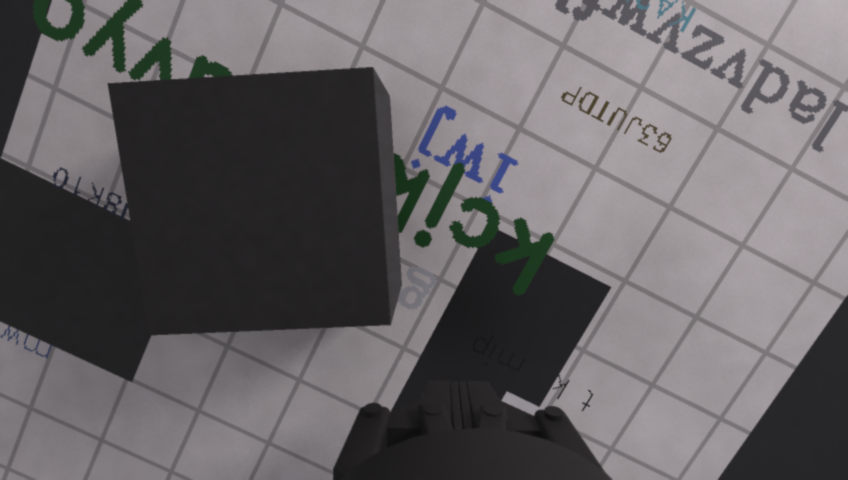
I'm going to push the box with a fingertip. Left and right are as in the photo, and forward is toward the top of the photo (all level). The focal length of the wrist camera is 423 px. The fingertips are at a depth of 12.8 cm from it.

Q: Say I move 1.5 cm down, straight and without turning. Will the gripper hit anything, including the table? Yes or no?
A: No
